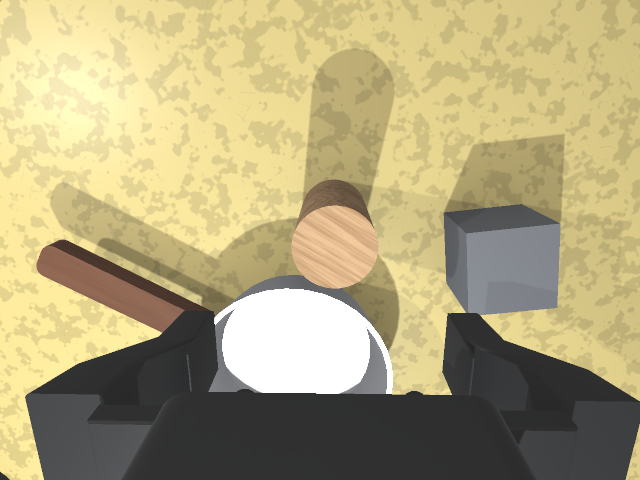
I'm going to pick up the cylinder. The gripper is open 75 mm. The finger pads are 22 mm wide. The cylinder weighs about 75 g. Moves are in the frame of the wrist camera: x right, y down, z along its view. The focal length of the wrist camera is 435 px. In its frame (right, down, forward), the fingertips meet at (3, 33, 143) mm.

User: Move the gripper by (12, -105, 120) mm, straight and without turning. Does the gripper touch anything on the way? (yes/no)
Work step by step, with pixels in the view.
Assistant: Path of the gripper's tip: (329, 341) to (345, 121)
Height above the table: 164 mm to 19 mm
Nothing is in the way.
Answer: no
